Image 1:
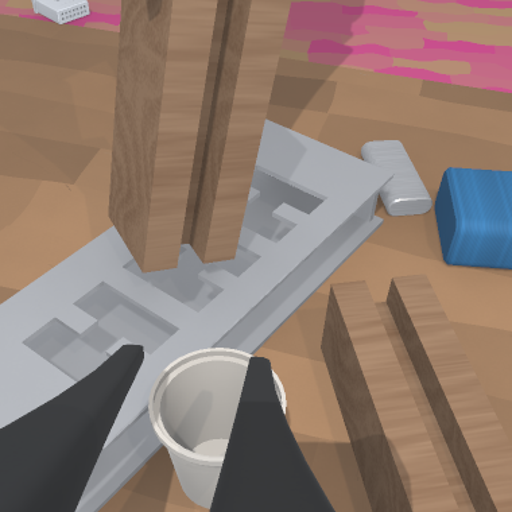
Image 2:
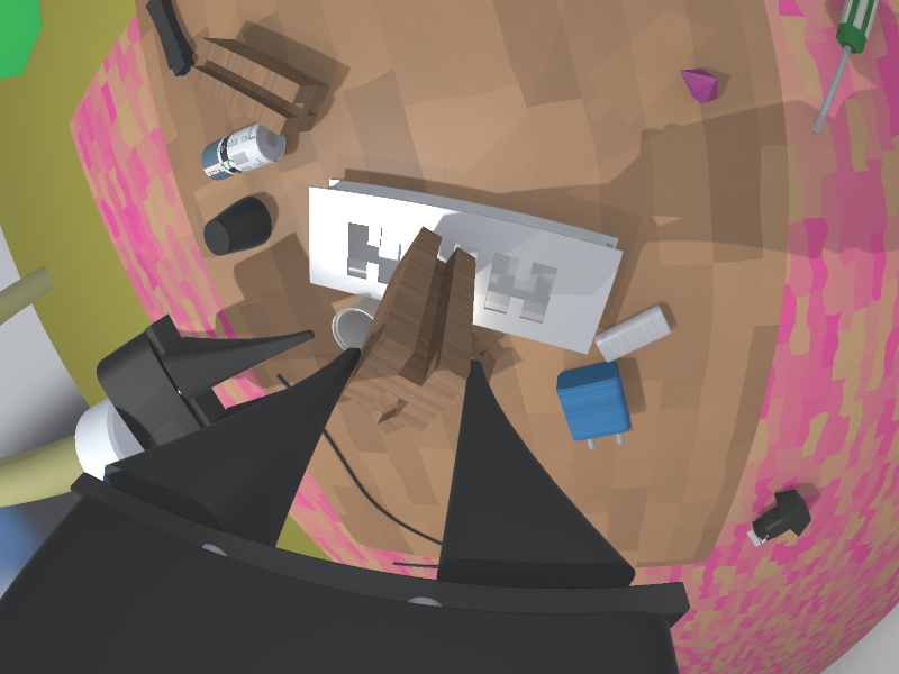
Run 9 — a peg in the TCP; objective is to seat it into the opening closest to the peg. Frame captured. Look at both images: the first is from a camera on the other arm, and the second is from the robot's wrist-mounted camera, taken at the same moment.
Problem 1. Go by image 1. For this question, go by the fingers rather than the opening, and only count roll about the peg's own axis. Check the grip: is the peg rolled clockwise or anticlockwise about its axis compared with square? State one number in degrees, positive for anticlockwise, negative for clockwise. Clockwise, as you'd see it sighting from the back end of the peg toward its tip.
-30

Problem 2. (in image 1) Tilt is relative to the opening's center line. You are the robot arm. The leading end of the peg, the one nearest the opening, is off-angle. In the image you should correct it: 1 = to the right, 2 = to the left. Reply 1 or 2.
1

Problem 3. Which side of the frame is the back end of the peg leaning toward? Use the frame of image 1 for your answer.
Right

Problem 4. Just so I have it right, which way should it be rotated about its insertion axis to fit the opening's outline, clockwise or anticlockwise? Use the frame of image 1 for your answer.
Anticlockwise

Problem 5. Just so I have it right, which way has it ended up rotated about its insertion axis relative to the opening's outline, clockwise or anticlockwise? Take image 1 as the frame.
Clockwise

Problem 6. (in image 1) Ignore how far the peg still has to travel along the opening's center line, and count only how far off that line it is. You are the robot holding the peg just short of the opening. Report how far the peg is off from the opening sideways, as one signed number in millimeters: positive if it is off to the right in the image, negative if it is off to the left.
-6 mm

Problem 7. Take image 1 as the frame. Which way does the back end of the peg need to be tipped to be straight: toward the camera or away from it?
The back end needs to be tipped toward the camera.

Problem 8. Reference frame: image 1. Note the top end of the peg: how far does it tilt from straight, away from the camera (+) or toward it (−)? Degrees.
6°

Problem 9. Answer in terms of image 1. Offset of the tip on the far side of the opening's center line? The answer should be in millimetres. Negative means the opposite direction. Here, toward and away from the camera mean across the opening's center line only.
2

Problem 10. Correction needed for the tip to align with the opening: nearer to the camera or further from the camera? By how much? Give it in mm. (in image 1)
2 mm nearer
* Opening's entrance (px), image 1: (192,261)
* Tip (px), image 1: (170,237)
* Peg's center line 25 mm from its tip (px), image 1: (181,162)
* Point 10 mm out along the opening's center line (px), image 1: (191,236)
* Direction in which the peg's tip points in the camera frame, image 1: [-0.20, 0.74, 0.64]
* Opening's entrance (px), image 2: (443,270)
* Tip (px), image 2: (433,265)
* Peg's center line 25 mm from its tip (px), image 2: (426,291)
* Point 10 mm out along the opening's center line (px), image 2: (437,277)
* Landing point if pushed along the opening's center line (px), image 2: (439,259)
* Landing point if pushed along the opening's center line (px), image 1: (172,259)
